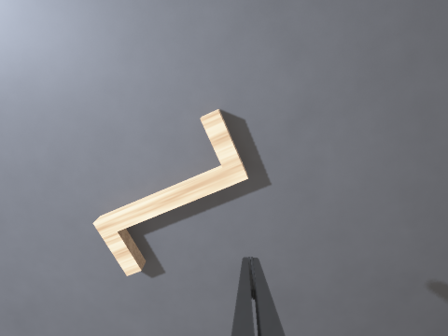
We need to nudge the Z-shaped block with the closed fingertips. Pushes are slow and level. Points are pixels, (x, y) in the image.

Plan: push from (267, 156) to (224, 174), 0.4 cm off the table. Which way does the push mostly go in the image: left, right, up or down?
left

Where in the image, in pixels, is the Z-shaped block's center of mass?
(169, 198)

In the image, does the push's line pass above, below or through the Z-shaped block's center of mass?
Through it

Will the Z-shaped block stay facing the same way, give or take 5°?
Yes.
